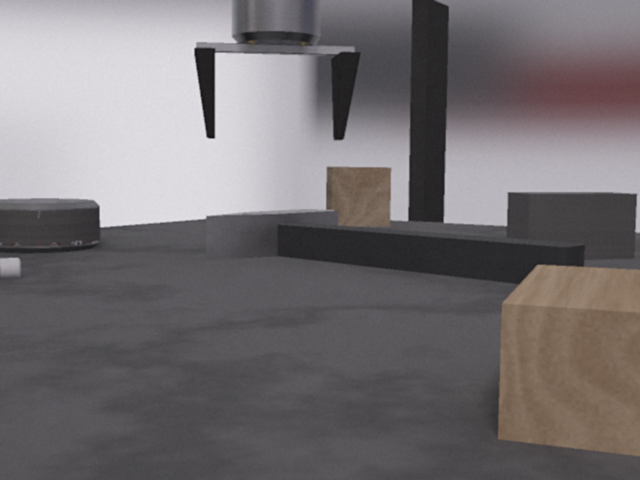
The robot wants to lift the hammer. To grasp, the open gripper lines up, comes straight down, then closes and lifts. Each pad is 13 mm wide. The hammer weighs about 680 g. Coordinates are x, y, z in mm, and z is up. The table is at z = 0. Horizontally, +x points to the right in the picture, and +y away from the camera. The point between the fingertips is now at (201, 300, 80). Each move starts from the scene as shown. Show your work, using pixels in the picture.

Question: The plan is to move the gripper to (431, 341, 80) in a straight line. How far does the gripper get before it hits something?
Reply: Path of the gripper's tip: (275, 139) to (590, 143)
Height above the table: 80 mm to 80 mm
Nothing is in the way.
Answer: All the way

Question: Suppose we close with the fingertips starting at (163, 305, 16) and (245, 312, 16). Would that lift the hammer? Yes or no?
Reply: Open fingertips: (221, 231) and (337, 232)
Their height above the table: 16 mm
Way in: clear.
The fingers overlap it by 14 mm from their tips.
They meet a corner or a slope.
That's too steep for friction to hold.
Answer: No
